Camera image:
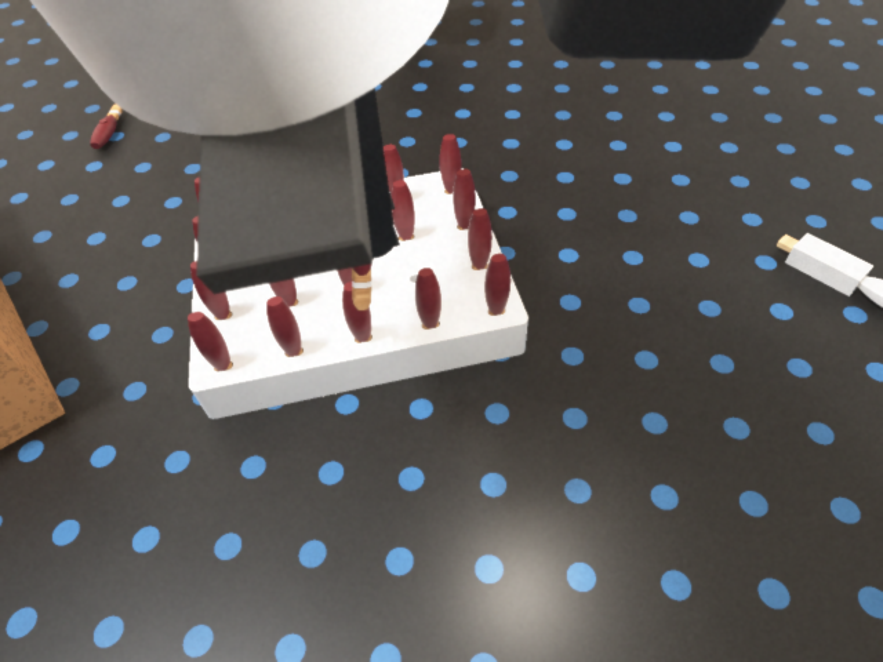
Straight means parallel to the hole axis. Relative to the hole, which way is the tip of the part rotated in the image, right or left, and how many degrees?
Left, 8 degrees
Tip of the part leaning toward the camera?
Yes
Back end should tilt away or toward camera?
toward
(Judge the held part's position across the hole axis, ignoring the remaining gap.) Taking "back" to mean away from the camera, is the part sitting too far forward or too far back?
too far forward
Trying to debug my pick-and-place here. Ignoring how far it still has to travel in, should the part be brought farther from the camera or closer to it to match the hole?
Farther
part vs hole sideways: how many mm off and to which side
17.9 mm, left
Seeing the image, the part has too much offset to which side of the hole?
The left
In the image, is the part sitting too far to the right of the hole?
No
